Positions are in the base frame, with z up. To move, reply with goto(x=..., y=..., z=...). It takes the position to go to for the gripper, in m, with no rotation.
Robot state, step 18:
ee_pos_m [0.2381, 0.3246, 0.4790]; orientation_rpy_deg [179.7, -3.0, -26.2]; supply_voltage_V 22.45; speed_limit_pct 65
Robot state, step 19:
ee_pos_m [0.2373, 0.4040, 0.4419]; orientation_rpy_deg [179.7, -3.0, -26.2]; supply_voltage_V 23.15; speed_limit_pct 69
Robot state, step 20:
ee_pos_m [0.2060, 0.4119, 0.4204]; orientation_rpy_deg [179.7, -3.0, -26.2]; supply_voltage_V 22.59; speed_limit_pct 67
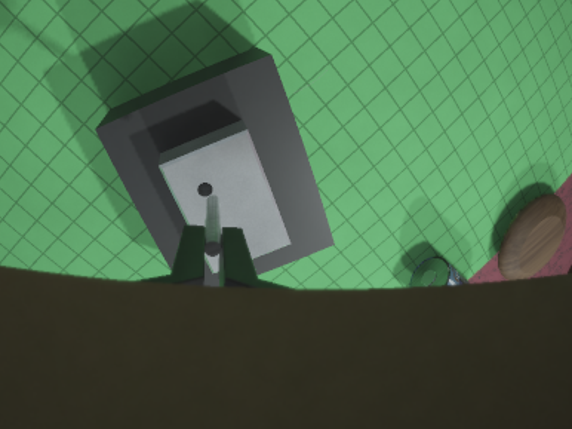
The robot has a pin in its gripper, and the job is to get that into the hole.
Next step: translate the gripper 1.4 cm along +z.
goto(x=0.2060, y=0.4119, z=0.4344)
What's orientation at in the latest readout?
[179.7, -3.0, -26.2]
